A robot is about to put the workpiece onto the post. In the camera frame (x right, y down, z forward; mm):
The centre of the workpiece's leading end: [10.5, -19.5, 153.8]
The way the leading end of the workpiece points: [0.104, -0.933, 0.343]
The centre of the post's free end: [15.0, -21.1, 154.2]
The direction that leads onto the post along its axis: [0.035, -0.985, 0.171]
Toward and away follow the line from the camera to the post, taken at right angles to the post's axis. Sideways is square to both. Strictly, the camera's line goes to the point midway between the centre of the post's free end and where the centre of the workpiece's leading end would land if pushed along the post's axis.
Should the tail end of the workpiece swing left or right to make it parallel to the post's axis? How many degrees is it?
Right, 3°
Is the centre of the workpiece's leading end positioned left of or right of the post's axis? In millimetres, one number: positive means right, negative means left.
-4.4
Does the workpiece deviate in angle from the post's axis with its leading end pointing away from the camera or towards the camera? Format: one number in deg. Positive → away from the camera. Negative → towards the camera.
+11
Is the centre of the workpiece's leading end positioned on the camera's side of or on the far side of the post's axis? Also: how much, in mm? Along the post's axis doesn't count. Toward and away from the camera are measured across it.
Camera's side, 0.5 mm
